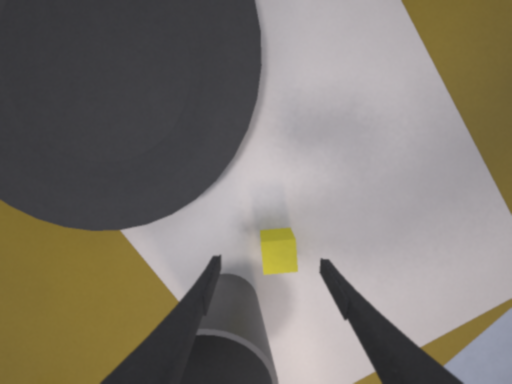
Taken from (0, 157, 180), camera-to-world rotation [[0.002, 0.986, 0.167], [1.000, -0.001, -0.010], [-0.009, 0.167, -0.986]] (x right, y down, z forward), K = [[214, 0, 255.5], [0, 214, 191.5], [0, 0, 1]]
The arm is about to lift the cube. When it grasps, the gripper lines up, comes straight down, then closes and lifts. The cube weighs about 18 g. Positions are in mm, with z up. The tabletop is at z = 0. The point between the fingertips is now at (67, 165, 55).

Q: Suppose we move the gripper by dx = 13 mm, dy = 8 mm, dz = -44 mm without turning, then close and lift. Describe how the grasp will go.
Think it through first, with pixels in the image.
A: Open fingertips: (239, 251) and (313, 253)
Their height above the table: 11 mm
Way in: clear.
The fingers overlap it by 16 mm from their tips.
Width at the pads: 27 mm
Once gripped, the pads press on it about 5° from head-on.
Weight: about 18 g
Center of mass: (277, 249), 4 mm horizontally from the middle of where it's gripped
The pads can hold that.
Answer: It's held firmly, and lifts cleanly.
